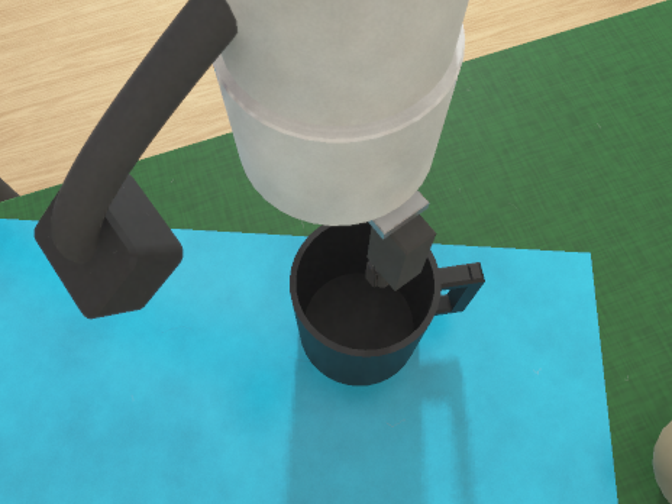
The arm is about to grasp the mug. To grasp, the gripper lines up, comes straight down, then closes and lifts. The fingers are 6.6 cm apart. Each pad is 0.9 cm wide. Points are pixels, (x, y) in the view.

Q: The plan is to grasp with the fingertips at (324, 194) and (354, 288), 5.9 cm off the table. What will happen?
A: It's held firmly, and lifts cleanly.
